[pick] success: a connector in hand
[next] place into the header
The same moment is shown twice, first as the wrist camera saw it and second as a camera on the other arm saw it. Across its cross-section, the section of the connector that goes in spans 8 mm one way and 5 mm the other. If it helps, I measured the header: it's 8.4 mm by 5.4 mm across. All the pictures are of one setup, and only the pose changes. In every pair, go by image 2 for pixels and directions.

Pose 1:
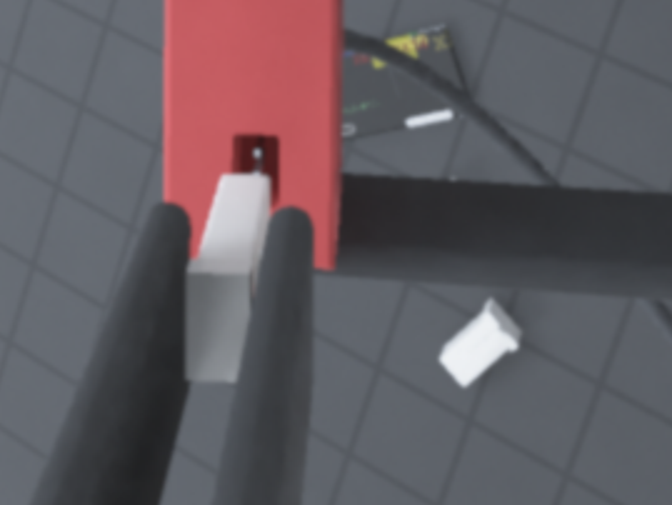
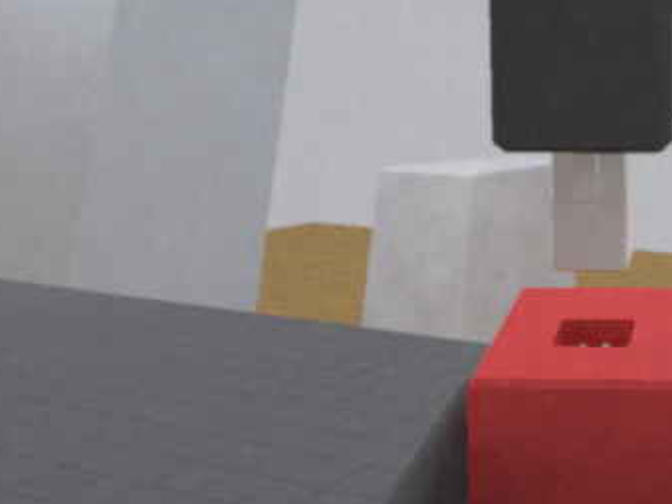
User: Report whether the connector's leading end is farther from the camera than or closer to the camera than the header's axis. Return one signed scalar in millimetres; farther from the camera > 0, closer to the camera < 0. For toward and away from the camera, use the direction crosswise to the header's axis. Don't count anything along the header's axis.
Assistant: 0.0
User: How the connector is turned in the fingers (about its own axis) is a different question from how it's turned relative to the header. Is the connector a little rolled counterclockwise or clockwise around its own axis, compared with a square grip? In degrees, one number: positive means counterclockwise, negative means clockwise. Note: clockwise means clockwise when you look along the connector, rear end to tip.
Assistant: 0
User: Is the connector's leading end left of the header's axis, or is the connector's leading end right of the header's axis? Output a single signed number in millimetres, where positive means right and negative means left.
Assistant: 0.0
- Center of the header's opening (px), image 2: (594, 332)

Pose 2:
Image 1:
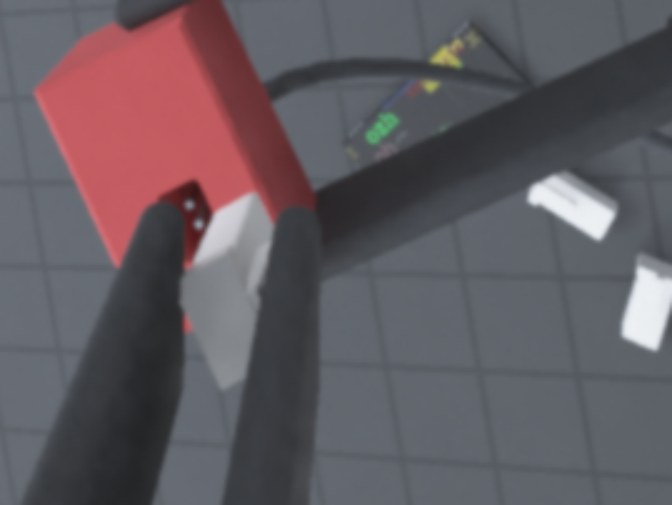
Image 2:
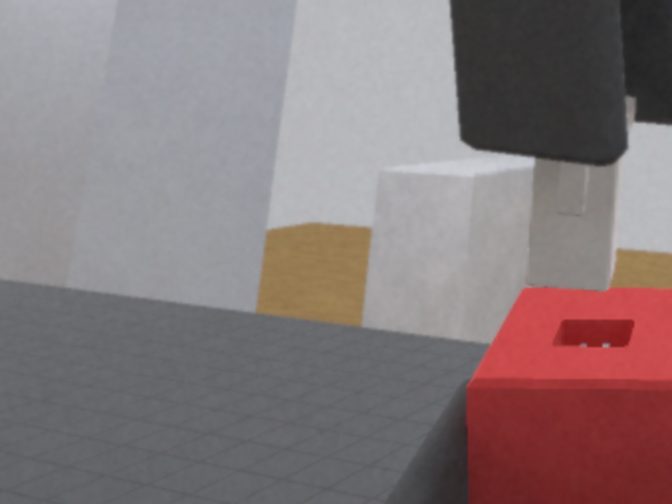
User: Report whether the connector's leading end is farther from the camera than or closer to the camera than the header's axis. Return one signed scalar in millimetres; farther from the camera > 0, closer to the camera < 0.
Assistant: -9.0
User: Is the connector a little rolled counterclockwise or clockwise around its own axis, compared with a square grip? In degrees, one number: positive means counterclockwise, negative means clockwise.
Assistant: 30
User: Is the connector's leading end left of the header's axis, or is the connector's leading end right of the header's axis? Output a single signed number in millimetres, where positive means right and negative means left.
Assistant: -2.3
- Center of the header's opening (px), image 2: (594, 332)

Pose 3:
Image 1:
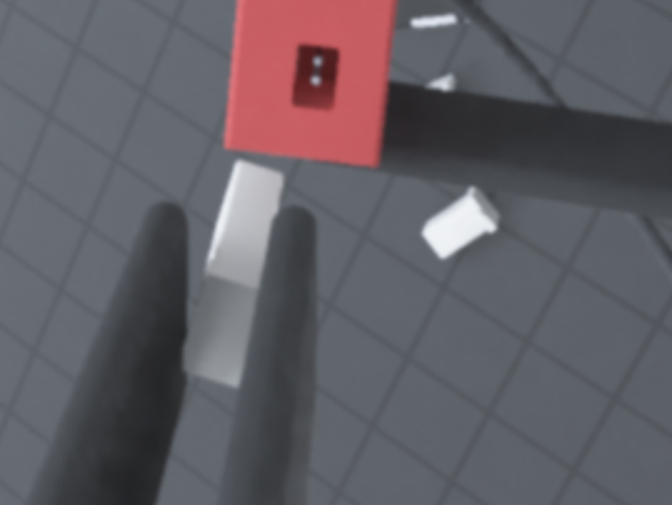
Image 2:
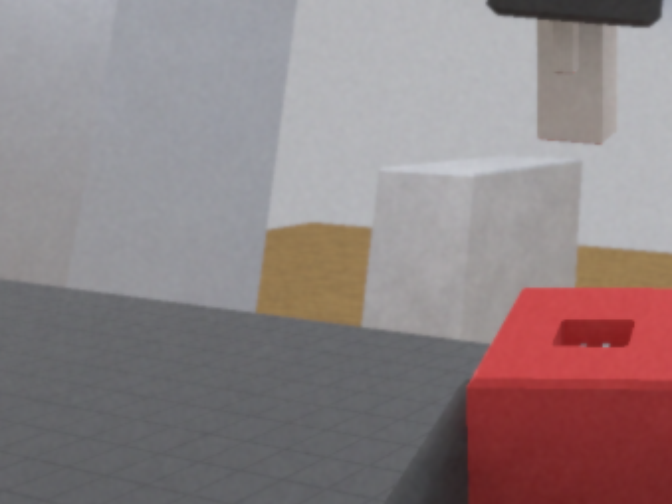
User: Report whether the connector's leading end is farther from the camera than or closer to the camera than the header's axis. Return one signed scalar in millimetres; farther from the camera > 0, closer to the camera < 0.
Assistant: 5.3
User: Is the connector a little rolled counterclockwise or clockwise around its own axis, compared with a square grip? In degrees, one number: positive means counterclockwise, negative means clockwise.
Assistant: -16
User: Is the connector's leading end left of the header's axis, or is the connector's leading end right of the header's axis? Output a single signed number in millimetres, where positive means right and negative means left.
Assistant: -1.6
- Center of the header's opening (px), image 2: (594, 332)

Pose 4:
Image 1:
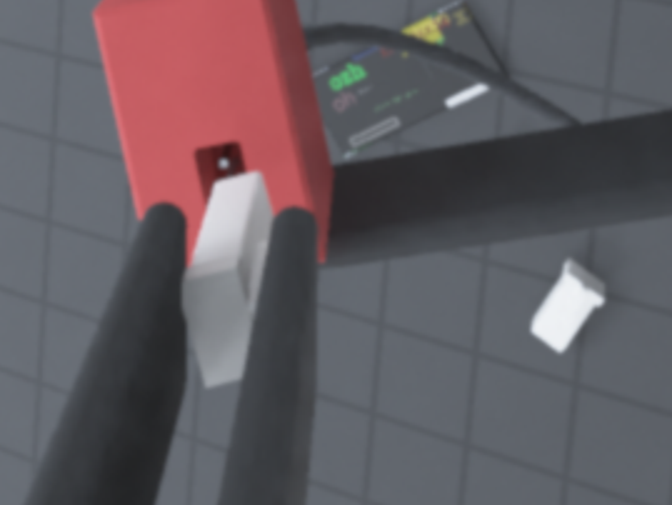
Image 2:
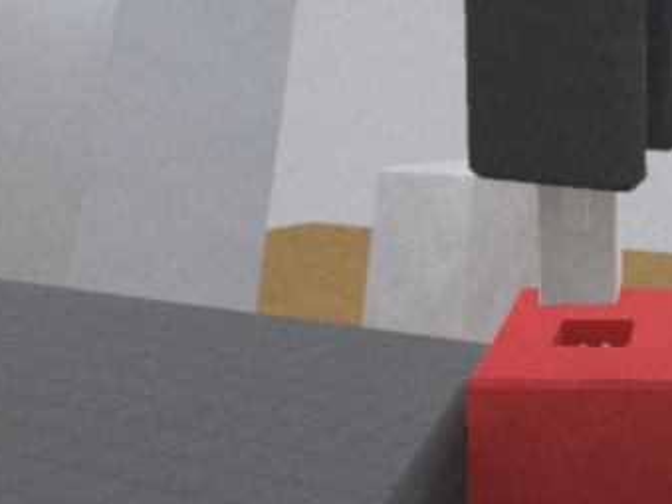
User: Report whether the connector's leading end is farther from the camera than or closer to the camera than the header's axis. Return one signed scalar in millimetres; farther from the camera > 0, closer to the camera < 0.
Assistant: -3.2
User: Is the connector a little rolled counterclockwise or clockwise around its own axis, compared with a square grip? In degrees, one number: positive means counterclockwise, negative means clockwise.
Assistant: 17
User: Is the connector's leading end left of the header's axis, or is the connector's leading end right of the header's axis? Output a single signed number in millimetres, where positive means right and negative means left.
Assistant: -1.3
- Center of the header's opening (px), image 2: (594, 332)
